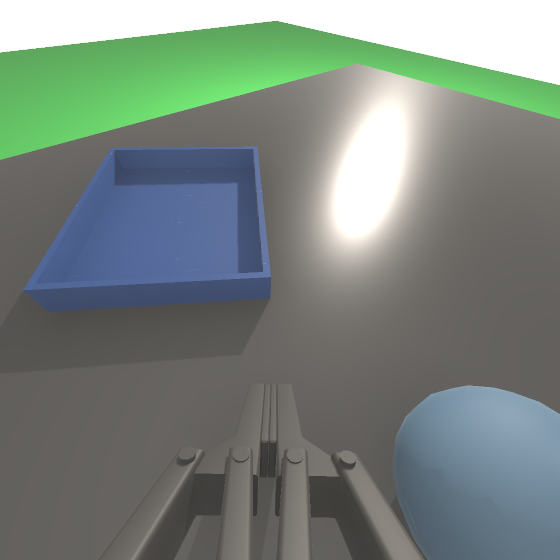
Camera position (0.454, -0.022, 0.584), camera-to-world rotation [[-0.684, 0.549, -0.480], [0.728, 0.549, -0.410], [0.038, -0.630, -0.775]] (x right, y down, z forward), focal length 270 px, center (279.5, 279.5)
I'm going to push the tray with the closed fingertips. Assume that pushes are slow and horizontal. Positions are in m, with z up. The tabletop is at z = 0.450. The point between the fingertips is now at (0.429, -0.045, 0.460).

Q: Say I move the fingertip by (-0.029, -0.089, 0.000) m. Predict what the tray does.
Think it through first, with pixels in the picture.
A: The push goes from (270, 398) to (201, 258).
In the picture, it goes mostly up.
The center of mass is at (178, 215). Projected to the push's height, it's at (176, 209).
The push's line passes through the center of mass.
Pushing up, through the center of mass, slides it with almost no turn.
Answer: It slides along with almost no turn.
